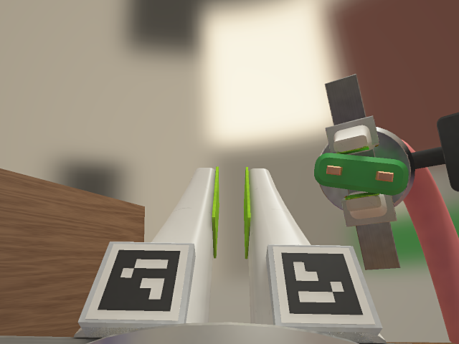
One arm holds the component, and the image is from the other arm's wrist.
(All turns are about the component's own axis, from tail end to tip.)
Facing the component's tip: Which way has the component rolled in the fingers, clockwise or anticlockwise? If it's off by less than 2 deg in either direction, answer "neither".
Clockwise

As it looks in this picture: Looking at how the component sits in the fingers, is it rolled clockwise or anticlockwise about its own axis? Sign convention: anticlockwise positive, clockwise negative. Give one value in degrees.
-19

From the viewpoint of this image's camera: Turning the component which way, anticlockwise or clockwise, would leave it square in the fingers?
Anticlockwise
